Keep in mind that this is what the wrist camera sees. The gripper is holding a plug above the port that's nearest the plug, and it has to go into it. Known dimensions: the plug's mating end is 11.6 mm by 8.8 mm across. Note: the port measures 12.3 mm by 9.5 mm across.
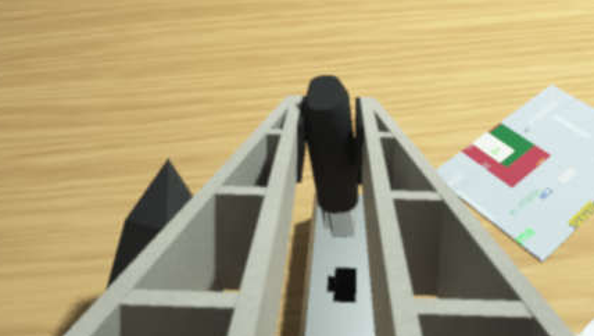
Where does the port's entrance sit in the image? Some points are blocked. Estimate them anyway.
(345, 284)
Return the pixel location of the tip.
(343, 220)
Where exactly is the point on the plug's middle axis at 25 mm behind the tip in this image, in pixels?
(334, 162)
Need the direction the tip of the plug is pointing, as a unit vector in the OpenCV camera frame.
[0.11, 0.80, 0.58]
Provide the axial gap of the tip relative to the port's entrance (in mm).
33
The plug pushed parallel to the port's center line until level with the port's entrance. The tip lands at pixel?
(345, 284)
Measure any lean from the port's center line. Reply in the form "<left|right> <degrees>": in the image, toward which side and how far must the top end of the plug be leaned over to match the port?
right 4
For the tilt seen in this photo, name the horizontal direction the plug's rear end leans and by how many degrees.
Left, 4°
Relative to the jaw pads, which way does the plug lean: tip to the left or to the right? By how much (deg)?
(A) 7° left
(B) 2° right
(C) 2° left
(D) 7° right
D
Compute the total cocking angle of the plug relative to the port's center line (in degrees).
4
